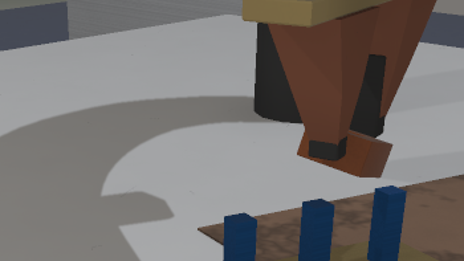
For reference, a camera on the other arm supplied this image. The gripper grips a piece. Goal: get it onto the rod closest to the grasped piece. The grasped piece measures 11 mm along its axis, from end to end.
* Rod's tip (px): [318, 203]
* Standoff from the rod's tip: 15.1 mm
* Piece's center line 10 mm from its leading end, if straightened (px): [341, 135]
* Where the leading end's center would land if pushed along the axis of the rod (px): [334, 211]
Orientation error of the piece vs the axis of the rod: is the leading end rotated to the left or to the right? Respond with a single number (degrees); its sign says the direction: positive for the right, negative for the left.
-15
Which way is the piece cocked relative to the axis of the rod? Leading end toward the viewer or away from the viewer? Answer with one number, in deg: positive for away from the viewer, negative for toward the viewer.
-11
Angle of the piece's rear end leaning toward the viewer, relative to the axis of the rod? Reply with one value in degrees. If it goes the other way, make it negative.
-11
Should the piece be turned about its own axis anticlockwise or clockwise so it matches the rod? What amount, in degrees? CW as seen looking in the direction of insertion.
30° clockwise
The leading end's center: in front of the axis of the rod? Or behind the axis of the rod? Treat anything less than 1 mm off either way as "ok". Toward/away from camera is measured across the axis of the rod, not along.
In front
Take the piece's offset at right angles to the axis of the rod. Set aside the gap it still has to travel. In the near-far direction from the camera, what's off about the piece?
It's too near the camera.
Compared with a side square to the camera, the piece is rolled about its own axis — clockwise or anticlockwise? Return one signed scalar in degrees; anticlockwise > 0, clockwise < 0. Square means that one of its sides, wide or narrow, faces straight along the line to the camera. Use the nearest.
-20
